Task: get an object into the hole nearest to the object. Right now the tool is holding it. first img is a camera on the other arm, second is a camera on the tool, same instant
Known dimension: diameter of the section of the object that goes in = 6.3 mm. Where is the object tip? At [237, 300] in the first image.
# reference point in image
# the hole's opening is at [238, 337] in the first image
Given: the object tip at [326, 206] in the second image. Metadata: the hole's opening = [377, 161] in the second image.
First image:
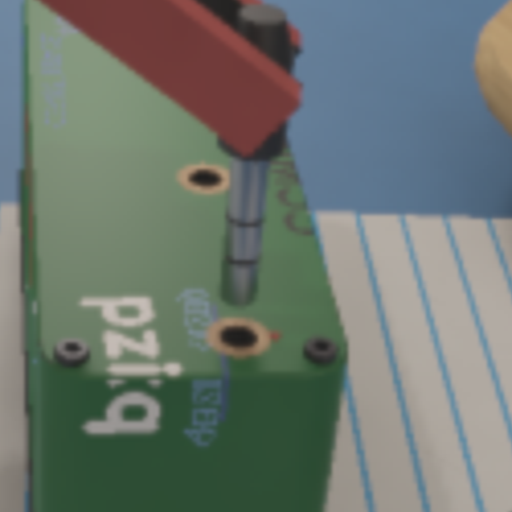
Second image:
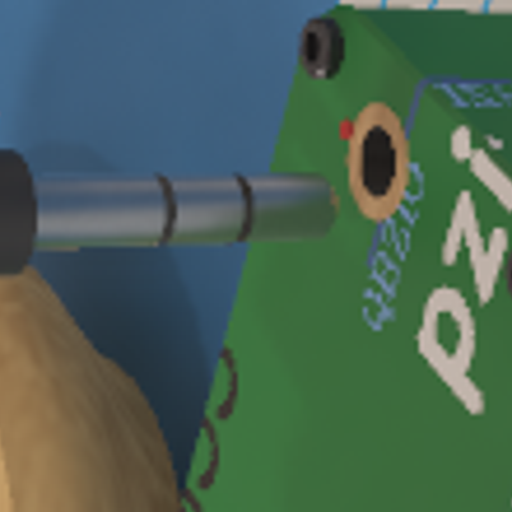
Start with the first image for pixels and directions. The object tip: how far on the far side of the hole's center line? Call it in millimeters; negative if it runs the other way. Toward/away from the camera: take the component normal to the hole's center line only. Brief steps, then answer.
The first image: tip at [237, 300], hole at [238, 337]
The second image: tip at [326, 206], hole at [377, 161]
Let g be the gap along the axis, d the offset away from the first image's camera, and s the offset to the right in the first image
s ≈ -0.7 mm
In the first image it looks 6.1 mm out along the axis: 0.81 g + 0.58 d = 6.1
In the second image it looks 4.1 mm across the axis (down is positive): 0.76 d - 0.65 s = 4.1
Solving: g = 4.1 mm, d = 4.8 mm
=> 4.8
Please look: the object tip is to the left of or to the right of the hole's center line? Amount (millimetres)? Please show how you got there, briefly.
Tip at [237, 300], hole at [238, 337]
Gap along the axis ≈ 4.1 mm
Pushed straight in, it lands at [235, 320]
Its miss has a component of 4.4 px left
Scale that way ≈ 5.89 px/mm
Offset = 4.4 / 5.89 = 0.7 mm
=> 0.7 mm left
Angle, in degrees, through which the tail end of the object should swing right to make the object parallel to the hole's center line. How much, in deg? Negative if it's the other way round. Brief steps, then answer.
Tip at [237, 300]
50 mm back along its center line: [261, 31]
If it were straight, that would be at [261, 31]
The difference has a component of 0.0 px left
At about 6.51 px/mm, that's 0.0 / 6.51 = 0.0 mm
Its tail end leans asin(0.0 / 50) = 0° that way
=> 0
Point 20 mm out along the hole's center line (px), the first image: [248, 236]
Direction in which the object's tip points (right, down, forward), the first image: [-0.04, 0.79, 0.62]
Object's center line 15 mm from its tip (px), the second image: [175, 209]
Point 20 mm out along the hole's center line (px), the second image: [178, 163]
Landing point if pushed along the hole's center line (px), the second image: [364, 205]
